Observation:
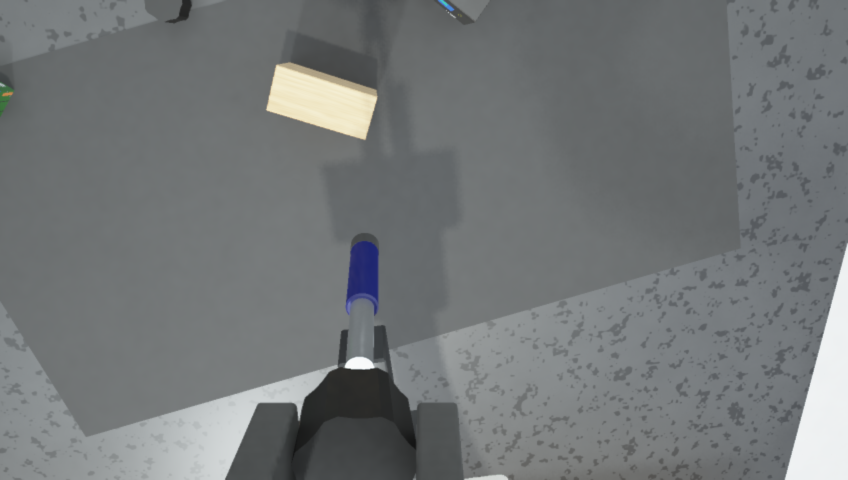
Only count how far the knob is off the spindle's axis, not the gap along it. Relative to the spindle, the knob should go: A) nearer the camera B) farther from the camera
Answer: B
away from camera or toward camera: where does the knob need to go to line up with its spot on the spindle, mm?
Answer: away from camera, 6.6 mm
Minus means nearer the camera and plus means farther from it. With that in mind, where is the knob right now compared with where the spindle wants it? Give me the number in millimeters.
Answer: -6.6 mm
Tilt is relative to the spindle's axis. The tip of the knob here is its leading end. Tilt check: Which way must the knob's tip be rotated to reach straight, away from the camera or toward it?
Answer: The tip must be rotated 14.9° toward the camera.
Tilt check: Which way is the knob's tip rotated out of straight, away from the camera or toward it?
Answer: The tip is rotated 14.9° away from the camera.
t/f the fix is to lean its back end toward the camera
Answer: false
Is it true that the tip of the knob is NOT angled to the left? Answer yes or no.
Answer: no
